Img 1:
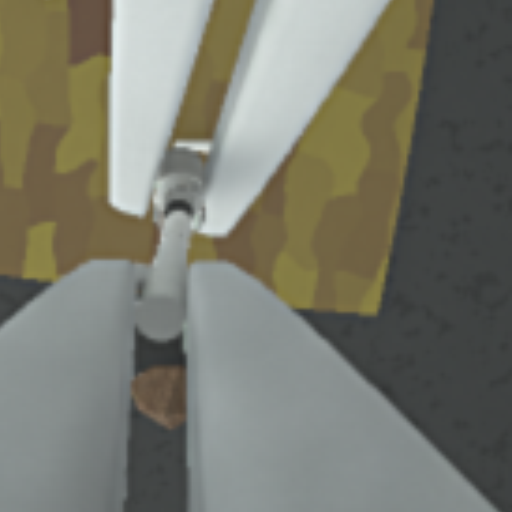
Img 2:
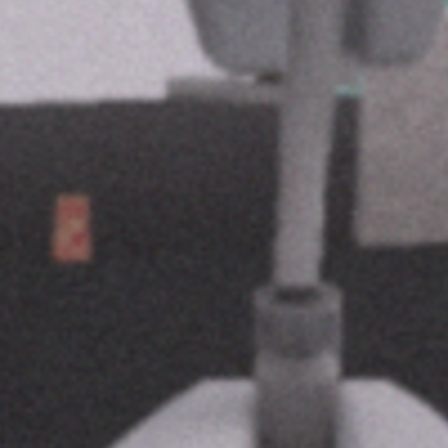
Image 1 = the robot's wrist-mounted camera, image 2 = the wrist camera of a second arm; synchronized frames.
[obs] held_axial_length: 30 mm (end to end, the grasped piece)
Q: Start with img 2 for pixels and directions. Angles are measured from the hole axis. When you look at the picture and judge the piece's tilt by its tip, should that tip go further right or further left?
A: The tip should go further right.

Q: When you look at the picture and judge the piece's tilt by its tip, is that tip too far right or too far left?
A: The tip is too far left.

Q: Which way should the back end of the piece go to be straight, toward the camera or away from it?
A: Toward the camera, by 2.6°.

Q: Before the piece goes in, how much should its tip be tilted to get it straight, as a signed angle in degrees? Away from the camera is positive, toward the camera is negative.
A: +2.6°

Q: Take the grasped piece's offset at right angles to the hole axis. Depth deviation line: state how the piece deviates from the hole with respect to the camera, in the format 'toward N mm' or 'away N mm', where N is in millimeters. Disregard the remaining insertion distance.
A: away 1 mm

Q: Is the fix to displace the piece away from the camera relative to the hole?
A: No

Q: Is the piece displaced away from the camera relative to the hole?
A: Yes
